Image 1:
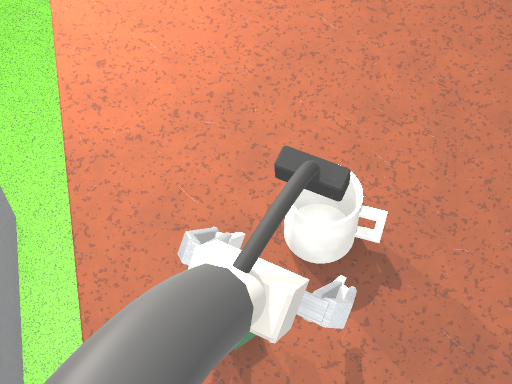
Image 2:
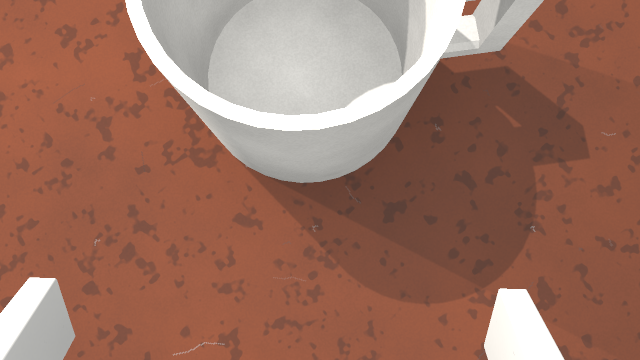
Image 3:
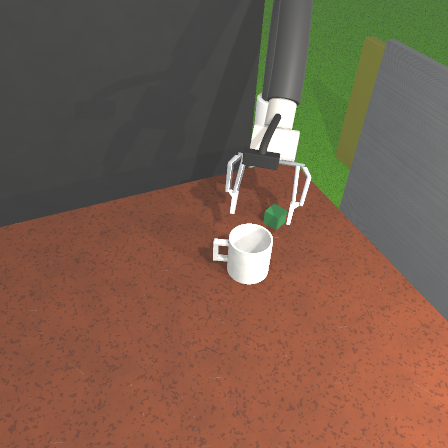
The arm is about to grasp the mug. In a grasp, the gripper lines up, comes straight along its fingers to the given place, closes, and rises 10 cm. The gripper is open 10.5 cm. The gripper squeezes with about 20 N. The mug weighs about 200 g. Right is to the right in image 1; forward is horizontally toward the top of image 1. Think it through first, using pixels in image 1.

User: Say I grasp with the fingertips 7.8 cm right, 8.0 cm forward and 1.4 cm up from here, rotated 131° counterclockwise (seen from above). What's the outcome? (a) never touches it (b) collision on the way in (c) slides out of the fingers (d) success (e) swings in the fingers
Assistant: Open fingertips: (345, 150) and (378, 230)
Their height above the table: 7.2 cm
Way in: clear.
The fingers overlap it by 0.5 cm from their tips.
They meet a corner or a slope.
That's too steep for friction to hold.
Answer: c
